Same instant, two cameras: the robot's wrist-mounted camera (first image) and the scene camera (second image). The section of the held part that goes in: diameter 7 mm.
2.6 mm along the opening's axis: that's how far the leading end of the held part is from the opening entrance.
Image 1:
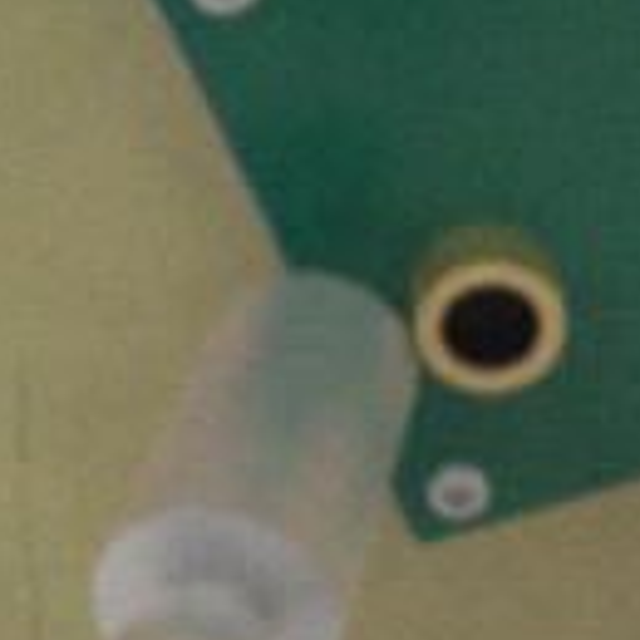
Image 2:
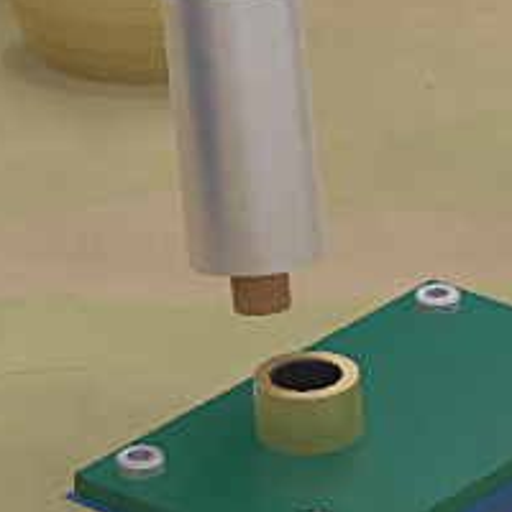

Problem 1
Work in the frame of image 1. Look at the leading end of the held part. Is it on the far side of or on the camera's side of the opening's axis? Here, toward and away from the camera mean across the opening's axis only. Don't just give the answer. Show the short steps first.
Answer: Image 1: leading end at [327, 330], opening at [490, 328]
Image 2: leading end at [262, 308], opening at [305, 374]
Let g be the gap along the axis, d the offset away from image 1's camera, and s the offset to the right in image 1
s ≈ -13.4 mm
In image 1 it looks -1.7 mm out along the axis: 0.52 g + 0.85 d + 0.07 s = -1.7
In image 2 it looks 8.1 mm out along the axis: 0.89 g - 0.23 d - 0.39 s = 8.1
Solving: g = 2.6 mm, d = -2.5 mm
Answer: camera's side
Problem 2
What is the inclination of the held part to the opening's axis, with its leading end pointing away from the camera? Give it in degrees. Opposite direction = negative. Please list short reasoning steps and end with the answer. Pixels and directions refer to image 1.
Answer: Leading end at [327, 330]
30 mm back along its center line: [247, 533]
If it were straight, that would be at [328, 554]
The difference has a component of 21.6 px towards the camera
At about 11.69 px/mm, that's 21.6 / 11.69 = 1.8 mm
Its rear end leans asin(1.8 / 30) = 3° that way, so its leading end points away from the camera
Answer: 3
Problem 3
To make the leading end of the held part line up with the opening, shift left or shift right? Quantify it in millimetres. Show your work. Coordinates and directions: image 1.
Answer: Leading end at [327, 330], opening at [490, 328]
Gap along the axis ≈ 2.6 mm
Pushed straight in, it lands at [327, 313]
Its miss has a component of 161.8 px left
Scale that way ≈ 12.1 px/mm
Offset = 161.8 / 12.1 = 13.4 mm
Answer: 13.4 mm right
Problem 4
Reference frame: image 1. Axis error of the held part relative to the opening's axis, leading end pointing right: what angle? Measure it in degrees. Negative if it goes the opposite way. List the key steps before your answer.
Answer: Leading end at [327, 330]
30 mm back along its center line: [247, 533]
If it were straight, that would be at [328, 554]
The difference has a component of 78.4 px left
At about 14.55 px/mm, that's 78.4 / 14.55 = 5.4 mm
Its rear end leans asin(5.4 / 30) = 10° that way, so its leading end points right
Answer: 10
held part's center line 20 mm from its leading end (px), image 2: [245, 145]
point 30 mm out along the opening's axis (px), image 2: [290, 139]
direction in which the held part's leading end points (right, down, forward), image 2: [0.11, 0.99, 0.11]
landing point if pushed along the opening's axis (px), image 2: [263, 328]
